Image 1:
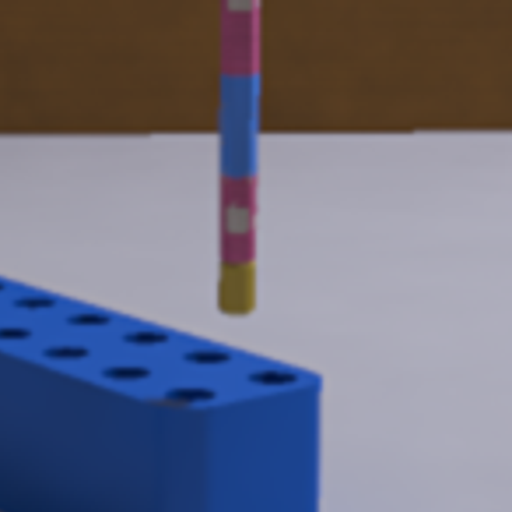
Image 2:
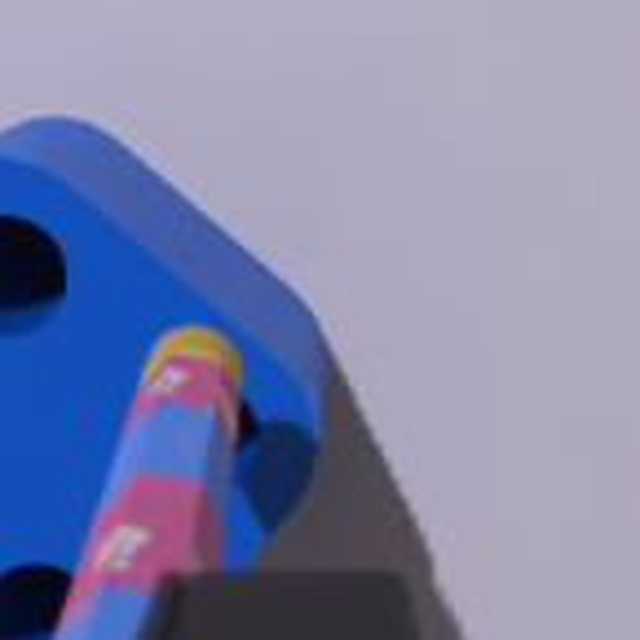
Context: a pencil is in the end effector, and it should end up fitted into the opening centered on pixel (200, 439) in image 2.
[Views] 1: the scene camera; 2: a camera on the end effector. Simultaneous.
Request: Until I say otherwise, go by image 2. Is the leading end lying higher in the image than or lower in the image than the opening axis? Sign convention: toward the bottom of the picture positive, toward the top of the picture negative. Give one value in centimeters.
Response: -1.1

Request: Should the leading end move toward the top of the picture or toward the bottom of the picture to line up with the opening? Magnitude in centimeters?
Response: 1.1 cm down

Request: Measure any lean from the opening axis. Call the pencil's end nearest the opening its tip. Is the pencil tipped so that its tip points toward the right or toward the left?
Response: Its tip points toward the left.

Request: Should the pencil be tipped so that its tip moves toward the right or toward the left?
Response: Its tip should move toward the right.
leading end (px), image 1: (237, 312)
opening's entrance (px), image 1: (190, 394)
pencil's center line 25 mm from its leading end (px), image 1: (238, 205)
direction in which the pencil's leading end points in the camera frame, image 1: [0.01, 0.96, 0.27]
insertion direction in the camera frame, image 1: [0.01, 0.97, 0.24]
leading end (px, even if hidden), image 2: (195, 371)
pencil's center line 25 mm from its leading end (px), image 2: (181, 432)
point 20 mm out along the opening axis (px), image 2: (184, 489)
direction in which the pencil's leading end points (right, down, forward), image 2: [-0.05, -0.16, 0.99]
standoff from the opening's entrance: 2.1 cm
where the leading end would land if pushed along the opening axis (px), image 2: (210, 329)
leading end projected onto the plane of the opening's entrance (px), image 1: (236, 398)

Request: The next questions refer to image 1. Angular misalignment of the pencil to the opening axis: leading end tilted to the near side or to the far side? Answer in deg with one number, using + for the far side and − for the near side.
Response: 2

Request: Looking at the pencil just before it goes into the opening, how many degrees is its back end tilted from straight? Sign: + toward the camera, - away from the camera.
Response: +2°

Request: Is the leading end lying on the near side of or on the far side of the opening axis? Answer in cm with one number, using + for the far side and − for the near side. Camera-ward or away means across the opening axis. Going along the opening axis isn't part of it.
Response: -0.3

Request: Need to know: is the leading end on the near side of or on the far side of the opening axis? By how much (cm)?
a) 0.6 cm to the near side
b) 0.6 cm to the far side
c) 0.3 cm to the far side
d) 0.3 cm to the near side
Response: d
